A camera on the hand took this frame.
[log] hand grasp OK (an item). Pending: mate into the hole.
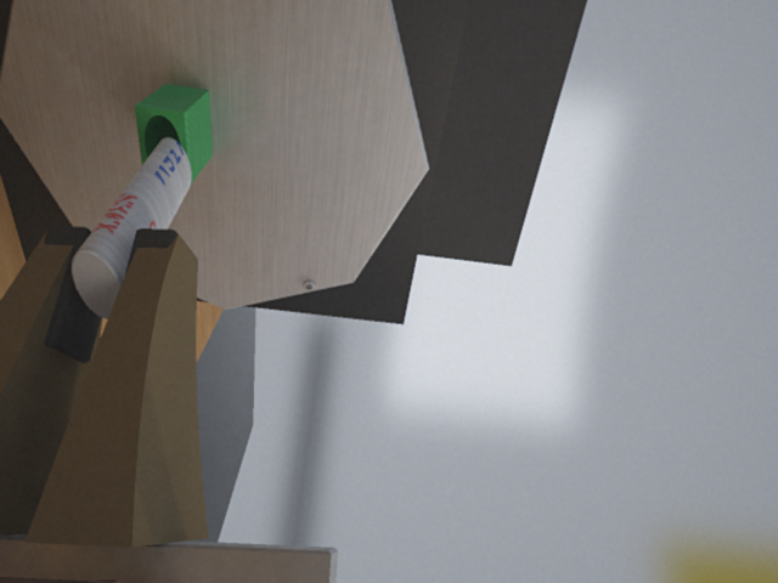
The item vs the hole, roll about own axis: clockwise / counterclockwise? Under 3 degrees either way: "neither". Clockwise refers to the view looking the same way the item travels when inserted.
counterclockwise

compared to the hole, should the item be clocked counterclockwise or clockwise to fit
clockwise
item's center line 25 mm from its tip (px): (147, 210)

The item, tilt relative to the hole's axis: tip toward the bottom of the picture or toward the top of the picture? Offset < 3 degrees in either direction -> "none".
none

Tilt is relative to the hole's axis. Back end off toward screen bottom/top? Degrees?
Toward screen bottom, 1.5°

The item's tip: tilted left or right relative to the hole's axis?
left

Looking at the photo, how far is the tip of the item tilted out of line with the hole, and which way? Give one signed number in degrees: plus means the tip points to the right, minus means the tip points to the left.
-4.3°
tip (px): (174, 165)

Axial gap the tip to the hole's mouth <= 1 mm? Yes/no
yes
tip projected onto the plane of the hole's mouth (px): (175, 165)

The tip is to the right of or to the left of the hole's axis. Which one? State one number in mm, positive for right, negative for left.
2.1

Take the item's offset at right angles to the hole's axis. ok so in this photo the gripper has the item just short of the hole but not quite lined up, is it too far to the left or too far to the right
too far to the right
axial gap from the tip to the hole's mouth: 0.5 mm
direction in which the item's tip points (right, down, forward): [-0.07, -0.59, 0.80]
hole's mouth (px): (163, 147)

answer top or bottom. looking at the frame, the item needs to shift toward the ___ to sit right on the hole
top

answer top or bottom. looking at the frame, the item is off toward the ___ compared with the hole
bottom
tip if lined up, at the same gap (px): (162, 148)
